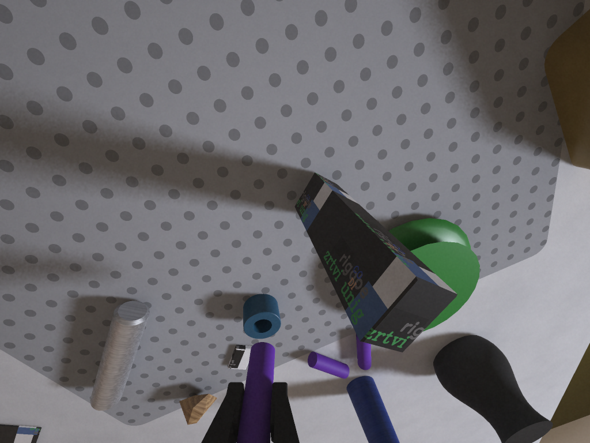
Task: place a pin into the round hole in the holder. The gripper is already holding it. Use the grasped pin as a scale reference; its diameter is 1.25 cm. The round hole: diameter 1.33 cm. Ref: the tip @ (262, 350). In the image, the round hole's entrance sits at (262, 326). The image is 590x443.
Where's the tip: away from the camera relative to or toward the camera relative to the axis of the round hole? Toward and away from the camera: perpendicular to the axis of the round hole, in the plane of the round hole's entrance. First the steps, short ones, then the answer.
Tip at (262, 350), round hole at (262, 326)
Gap along the axis ≈ 38.2 mm
Pushed straight in, it lands at (258, 296)
Its miss has a component of 29.7 px toward the camera
Scale that way ≈ 1.08 px/mm
Offset = 29.7 / 1.08 = 27.5 mm
Answer: toward
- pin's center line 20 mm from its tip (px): (258, 392)
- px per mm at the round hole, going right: 1.4
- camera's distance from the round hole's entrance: 18.9 cm
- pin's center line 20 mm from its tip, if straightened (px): (266, 391)
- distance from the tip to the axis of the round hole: 27.6 mm
